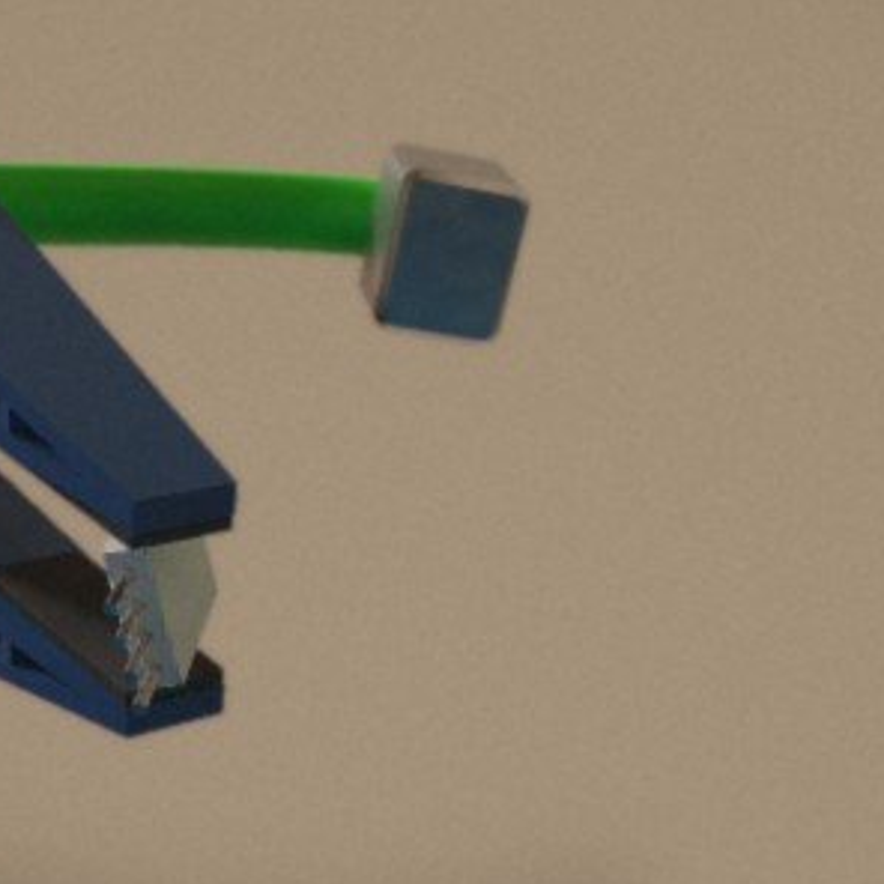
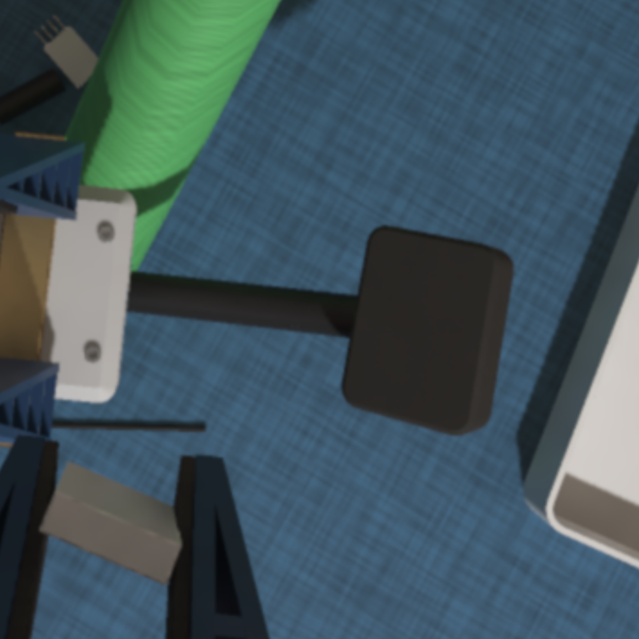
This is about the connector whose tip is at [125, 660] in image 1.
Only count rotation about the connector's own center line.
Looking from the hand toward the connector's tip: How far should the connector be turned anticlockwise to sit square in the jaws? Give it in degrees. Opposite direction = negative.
16.1
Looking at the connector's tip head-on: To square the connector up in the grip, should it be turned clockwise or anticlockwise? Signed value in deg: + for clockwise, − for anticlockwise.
16.1
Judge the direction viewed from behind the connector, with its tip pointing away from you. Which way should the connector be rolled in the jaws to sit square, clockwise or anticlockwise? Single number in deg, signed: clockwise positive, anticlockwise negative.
-16.1
